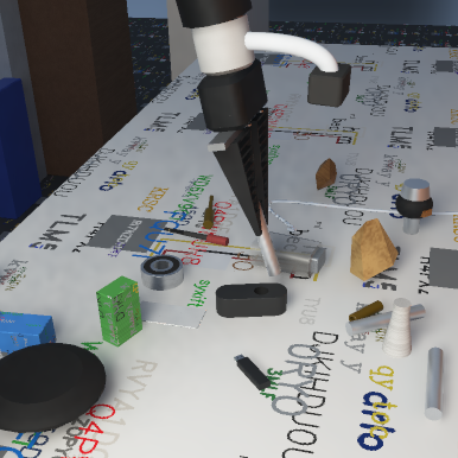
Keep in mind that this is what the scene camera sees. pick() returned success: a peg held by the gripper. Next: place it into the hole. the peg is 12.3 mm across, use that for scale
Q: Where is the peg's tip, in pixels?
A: (275, 273)

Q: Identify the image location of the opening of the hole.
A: (261, 290)

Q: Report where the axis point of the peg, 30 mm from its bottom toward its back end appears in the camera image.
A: (265, 243)

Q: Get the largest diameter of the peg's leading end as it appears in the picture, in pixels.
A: 13 px

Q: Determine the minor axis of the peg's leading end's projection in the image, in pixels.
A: 5 px

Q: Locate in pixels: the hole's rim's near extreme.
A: (261, 294)

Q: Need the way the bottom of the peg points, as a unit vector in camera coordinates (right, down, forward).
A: [0.31, 0.90, 0.30]

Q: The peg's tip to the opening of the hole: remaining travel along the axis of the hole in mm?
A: 3.0 mm

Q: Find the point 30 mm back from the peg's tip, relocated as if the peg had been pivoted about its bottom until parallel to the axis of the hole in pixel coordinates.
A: (275, 245)

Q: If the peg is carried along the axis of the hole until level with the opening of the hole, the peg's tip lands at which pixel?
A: (275, 276)

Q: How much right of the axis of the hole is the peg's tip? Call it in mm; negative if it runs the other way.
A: 12.4

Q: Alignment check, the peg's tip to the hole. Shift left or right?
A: Left

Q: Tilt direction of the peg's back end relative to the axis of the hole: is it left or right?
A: Left

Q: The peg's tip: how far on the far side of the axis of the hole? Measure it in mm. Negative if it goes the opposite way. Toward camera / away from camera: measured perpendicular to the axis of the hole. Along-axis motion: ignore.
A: 24.2

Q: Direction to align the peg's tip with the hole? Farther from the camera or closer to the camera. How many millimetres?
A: Closer, 24.2 mm

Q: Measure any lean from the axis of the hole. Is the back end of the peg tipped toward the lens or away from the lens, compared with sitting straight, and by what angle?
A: Away from the lens, 11°

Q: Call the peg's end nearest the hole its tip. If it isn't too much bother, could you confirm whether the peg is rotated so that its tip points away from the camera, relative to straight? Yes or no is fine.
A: No
